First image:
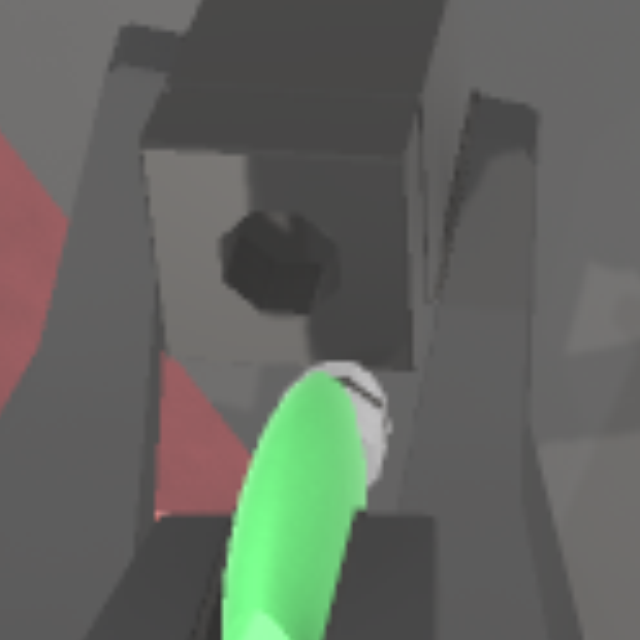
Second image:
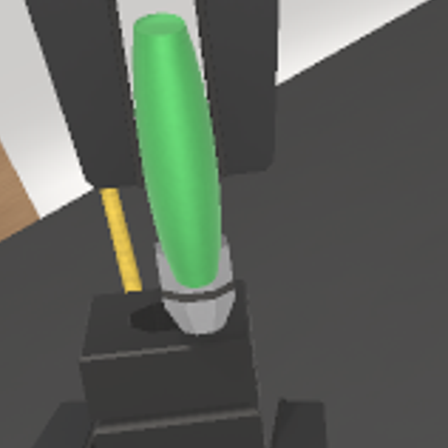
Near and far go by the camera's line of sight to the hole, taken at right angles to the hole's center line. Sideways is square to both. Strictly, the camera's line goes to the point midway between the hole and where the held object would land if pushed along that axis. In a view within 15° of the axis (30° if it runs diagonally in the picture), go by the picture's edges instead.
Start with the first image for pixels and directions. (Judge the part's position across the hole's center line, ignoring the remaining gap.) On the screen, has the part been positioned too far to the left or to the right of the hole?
It has been positioned too far to the right.
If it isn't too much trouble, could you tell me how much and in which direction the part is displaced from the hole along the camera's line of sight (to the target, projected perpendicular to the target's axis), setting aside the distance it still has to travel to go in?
8.3 mm away from the camera
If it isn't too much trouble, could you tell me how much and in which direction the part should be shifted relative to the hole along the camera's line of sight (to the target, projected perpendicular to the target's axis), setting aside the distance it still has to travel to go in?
8.3 mm toward the camera
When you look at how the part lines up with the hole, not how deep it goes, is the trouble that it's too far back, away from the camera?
Yes
